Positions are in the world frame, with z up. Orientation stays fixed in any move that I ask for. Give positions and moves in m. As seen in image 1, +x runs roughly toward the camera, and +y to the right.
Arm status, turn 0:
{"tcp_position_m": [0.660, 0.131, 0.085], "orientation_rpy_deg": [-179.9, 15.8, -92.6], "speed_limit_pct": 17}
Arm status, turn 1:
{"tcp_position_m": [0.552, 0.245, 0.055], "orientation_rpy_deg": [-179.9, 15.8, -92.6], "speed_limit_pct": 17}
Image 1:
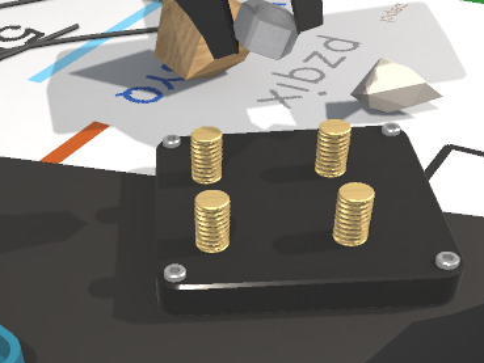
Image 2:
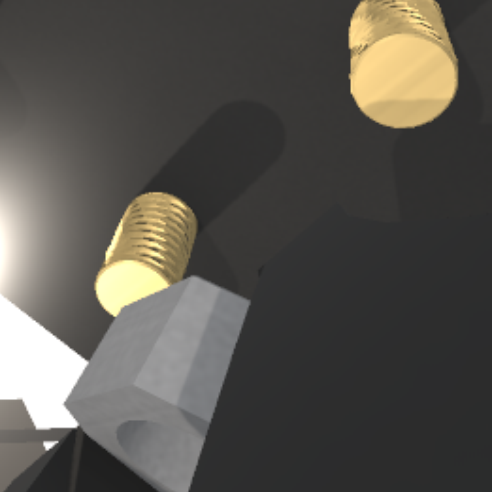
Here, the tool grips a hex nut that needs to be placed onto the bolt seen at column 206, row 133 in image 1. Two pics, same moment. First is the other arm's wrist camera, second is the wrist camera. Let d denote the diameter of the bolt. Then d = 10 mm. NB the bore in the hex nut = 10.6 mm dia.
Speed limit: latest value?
17%
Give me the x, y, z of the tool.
[0.552, 0.245, 0.055]
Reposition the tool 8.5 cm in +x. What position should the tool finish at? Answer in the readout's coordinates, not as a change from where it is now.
[0.637, 0.245, 0.055]
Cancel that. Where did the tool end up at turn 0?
[0.660, 0.131, 0.085]
